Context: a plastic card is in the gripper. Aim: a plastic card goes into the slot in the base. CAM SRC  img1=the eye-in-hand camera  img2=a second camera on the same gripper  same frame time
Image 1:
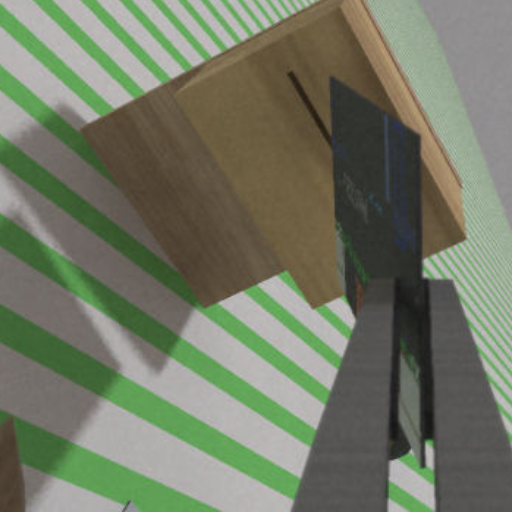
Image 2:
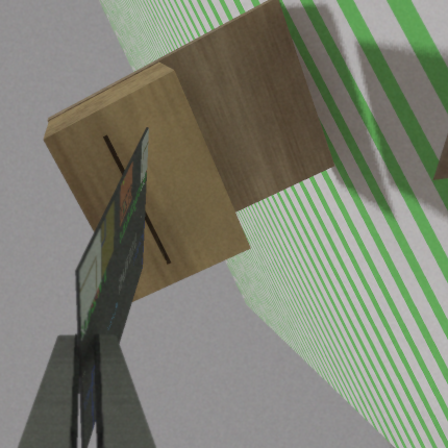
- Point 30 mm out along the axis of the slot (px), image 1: (329, 207)

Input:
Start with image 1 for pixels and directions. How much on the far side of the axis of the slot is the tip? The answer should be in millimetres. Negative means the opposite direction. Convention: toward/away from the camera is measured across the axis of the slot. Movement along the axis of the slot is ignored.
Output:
2.7

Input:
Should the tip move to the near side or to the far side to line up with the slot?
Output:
Near side
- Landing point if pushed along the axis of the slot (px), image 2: (142, 196)
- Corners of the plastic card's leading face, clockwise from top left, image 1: (329, 81), (332, 81), (340, 273), (337, 273)
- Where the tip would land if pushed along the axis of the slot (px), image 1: (337, 170)
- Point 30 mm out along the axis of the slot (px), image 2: (148, 233)
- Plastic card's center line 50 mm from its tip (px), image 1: (373, 238)

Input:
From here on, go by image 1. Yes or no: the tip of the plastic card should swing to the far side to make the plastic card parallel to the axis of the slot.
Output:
No

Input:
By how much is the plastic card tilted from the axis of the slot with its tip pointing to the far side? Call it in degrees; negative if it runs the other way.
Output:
12
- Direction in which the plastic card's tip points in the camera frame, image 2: [0.25, -0.51, 0.82]

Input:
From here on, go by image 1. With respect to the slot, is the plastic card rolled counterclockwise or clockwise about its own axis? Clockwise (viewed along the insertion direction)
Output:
Clockwise

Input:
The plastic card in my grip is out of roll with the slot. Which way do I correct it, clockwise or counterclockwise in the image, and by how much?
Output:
Counterclockwise, by 27°.
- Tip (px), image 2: (144, 202)

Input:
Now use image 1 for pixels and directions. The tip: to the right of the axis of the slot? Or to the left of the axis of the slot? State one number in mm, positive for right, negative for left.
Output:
-0.4

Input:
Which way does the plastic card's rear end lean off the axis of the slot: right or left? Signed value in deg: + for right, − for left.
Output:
12

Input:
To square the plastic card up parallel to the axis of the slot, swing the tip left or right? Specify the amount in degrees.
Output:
Right, 12 degrees
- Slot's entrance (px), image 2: (138, 202)
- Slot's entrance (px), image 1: (341, 161)
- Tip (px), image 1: (334, 179)
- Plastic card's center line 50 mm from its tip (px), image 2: (114, 282)

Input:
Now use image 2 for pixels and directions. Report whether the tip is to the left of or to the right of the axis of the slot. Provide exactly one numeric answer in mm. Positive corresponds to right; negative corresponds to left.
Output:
2.0

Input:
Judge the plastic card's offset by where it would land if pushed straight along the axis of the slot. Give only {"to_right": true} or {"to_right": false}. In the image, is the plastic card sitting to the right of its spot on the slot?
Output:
{"to_right": true}
